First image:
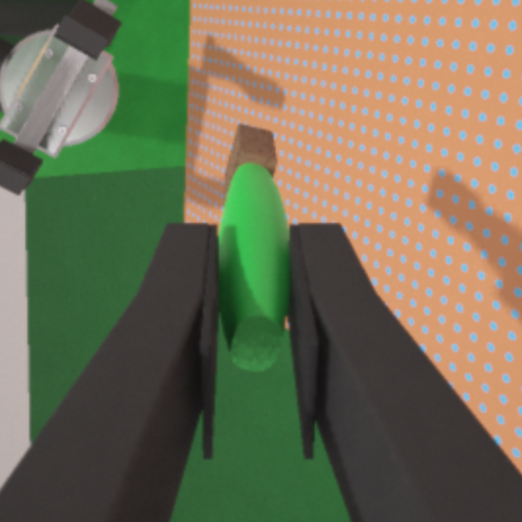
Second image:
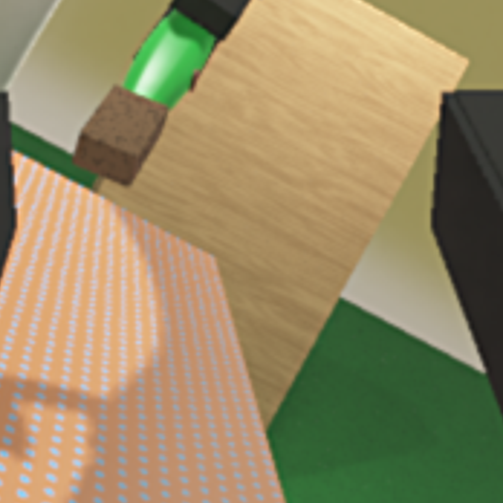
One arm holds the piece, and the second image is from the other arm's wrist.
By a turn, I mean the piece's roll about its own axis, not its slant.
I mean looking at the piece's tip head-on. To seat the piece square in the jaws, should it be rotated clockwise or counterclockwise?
Clockwise
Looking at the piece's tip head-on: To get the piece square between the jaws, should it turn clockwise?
Yes
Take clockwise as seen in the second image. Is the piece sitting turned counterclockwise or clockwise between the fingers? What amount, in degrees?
Counterclockwise, 14°
